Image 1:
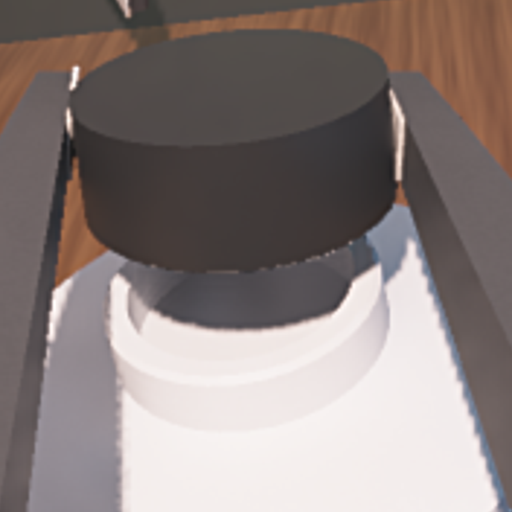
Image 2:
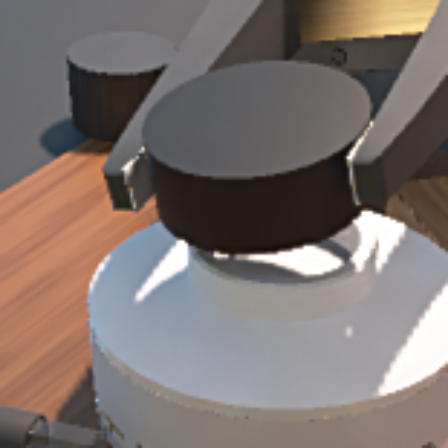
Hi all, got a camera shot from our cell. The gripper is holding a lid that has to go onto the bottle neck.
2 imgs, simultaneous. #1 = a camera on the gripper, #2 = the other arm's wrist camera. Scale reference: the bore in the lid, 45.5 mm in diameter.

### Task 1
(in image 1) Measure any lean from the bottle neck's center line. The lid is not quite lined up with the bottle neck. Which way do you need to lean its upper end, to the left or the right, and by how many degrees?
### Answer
To the left, 6°

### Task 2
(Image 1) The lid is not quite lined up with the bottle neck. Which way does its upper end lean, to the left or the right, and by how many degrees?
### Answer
To the right, 6°

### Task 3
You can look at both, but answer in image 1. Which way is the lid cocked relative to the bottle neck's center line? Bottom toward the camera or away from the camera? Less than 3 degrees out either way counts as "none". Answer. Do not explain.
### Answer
Toward

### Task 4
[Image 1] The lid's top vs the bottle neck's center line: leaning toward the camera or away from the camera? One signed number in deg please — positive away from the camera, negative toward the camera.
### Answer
6

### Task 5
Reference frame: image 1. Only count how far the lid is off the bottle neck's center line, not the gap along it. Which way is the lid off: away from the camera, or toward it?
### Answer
away

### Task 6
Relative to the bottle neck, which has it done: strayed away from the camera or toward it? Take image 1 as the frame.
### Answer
away
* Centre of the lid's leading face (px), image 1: [239, 193]
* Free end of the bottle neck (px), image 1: [238, 280]
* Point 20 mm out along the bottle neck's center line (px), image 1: [212, 169]
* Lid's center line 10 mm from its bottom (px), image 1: [232, 133]
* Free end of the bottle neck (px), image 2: [283, 235]
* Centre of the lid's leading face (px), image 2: [265, 192]
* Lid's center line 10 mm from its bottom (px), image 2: [260, 152]
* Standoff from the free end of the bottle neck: 12.3 mm
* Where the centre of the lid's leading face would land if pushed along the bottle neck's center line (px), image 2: [265, 242]
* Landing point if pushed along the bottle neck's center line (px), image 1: [254, 260]

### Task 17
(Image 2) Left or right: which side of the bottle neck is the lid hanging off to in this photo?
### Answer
left

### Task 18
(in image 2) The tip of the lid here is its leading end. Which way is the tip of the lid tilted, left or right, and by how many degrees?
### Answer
Right, 7 degrees

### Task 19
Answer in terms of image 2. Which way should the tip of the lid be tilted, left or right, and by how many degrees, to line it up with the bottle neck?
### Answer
Left, 7 degrees
